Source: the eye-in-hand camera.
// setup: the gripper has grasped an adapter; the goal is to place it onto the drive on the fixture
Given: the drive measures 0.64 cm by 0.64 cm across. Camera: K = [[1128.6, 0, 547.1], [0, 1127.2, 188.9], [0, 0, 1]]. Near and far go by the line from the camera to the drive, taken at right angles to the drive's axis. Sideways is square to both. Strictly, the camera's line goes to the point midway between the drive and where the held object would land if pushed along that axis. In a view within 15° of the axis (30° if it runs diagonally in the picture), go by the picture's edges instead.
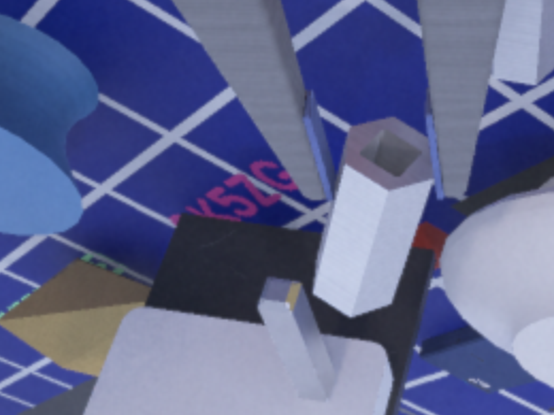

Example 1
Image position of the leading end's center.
(353, 281)
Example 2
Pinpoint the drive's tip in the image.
(278, 291)
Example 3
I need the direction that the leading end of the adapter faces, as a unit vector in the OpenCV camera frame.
[-0.29, 0.63, 0.72]
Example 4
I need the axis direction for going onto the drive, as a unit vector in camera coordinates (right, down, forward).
[-0.01, 0.54, 0.84]
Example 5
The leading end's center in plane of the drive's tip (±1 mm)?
No
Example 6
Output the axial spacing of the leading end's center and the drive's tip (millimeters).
14 mm
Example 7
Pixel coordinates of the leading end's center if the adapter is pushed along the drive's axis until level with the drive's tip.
(364, 318)
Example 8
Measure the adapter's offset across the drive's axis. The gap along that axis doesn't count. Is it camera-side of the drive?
Yes.
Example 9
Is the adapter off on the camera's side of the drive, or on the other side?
the camera's side
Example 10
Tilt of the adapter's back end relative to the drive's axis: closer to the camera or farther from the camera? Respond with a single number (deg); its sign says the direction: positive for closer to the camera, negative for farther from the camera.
-1
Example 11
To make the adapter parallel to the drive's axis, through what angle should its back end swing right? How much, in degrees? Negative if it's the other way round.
-19
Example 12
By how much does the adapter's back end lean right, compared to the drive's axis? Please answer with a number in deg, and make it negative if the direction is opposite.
19
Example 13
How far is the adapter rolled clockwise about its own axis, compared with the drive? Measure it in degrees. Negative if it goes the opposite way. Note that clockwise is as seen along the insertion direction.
20
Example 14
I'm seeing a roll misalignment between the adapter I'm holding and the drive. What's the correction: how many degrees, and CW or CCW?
20° CCW
